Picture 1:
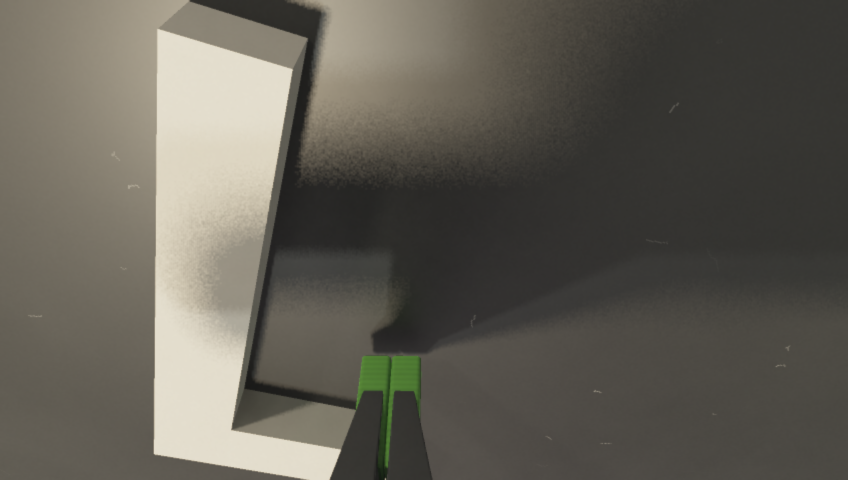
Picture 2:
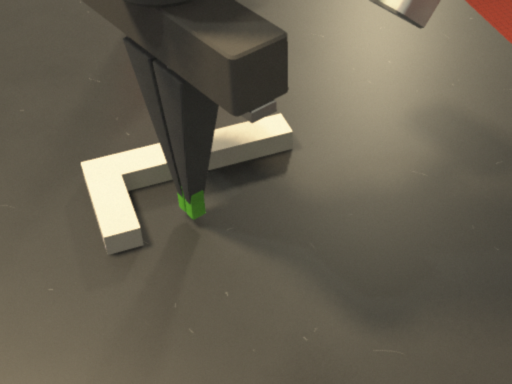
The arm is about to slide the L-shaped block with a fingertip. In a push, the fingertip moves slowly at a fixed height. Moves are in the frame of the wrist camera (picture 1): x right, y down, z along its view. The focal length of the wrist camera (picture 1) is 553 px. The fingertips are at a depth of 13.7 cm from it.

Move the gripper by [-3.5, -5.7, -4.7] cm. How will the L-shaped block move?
It slides, and turns counterclockwise by about 15° (seen from above).
